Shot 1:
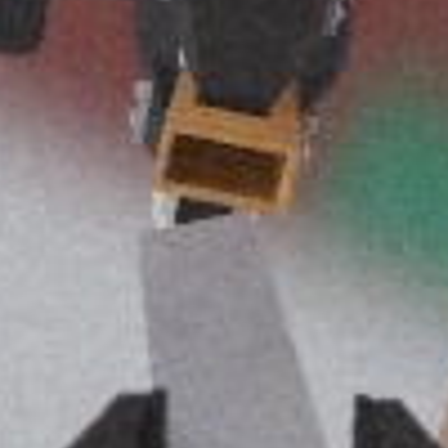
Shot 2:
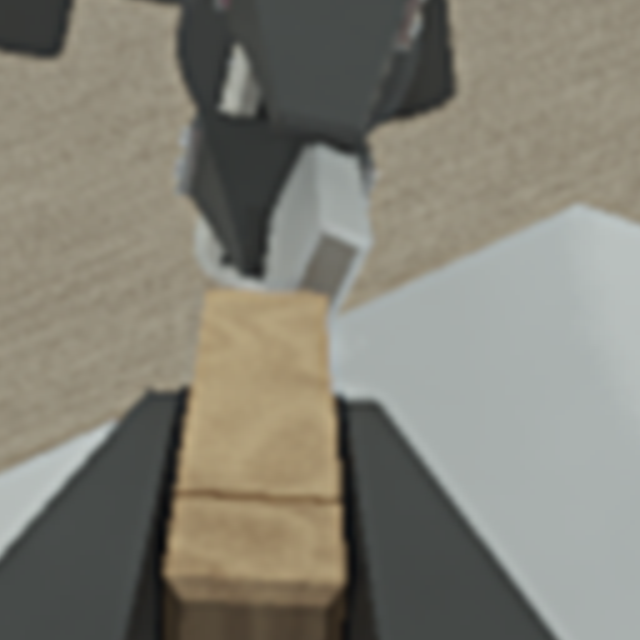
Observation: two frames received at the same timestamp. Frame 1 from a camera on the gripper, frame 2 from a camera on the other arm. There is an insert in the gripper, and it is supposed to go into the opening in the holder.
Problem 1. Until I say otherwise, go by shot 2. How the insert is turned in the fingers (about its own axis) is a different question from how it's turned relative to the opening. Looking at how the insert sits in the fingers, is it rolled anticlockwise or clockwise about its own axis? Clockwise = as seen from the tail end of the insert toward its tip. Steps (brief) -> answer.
Across its tip, its midline runs from (295, 288) to (333, 305)
Square in the fingers, that would run from (294, 291) to (334, 301)
So it's rolled about 12° anticlockwise
Final answer: anticlockwise

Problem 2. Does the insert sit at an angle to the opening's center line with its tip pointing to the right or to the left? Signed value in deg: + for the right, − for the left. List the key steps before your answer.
Tip at (314, 296)
50 mm back along its center line: (313, 226)
If it were straight, that would be at (310, 184)
The difference has a component of 3.9 px to the right
At about 6.04 px/mm, that's 3.9 / 6.04 = 0.6 mm
Its tail end leans asin(0.6 / 50) = 1° that way, so its tip points to the left
Final answer: -1

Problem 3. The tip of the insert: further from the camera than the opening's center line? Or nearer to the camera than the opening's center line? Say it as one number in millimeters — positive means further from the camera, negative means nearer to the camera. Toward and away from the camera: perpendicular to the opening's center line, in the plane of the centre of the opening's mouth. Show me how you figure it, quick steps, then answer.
Shot 2: tip at (314, 296), opening at (262, 392)
Shot 1: tip at (197, 240), opening at (225, 169)
Let g be the gap along the axis, d the offset away from shot 2's camera, and s the offset to the right in shot 2
s ≈ 6.6 mm
In shot 2 it looks 13.1 mm out along the axis: 0.43 g - 0.9 d + 0.04 s = 13.1
In shot 1 it looks -3.2 mm across the axis (right is positive): 0.99 d - 0.12 s = -3.2
Solving: g = 24.8 mm, d = -2.4 mm
Final answer: -2.4

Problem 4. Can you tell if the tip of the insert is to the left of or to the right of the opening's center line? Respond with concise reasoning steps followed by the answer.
Tip at (314, 296), opening at (262, 392)
Gap along the axis ≈ 24.8 mm
Pushed straight in, it lands at (317, 373)
Its miss has a component of 55.0 px to the right
Scale that way ≈ 8.38 px/mm
Offset = 55.0 / 8.38 = 6.6 mm
Final answer: right

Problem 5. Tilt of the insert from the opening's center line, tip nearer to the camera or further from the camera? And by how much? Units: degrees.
8 degrees nearer

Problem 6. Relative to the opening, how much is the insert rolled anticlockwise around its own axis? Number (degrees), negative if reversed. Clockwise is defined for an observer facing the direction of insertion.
23

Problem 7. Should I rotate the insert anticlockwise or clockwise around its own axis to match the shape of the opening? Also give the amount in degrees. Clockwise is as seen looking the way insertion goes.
23 degrees clockwise

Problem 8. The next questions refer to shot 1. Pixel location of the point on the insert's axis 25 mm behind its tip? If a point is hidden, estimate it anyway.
(209, 299)

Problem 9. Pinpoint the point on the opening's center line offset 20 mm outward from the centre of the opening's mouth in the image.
(221, 200)

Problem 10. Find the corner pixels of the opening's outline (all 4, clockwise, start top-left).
(174, 132), (287, 156), (276, 205), (164, 181)

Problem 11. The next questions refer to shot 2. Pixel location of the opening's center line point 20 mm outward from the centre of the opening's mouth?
(265, 327)

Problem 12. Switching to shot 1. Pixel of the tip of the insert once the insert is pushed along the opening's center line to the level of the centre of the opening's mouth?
(204, 198)

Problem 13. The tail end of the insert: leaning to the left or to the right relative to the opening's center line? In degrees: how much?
8 degrees right

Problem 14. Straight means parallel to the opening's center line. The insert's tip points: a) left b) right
a
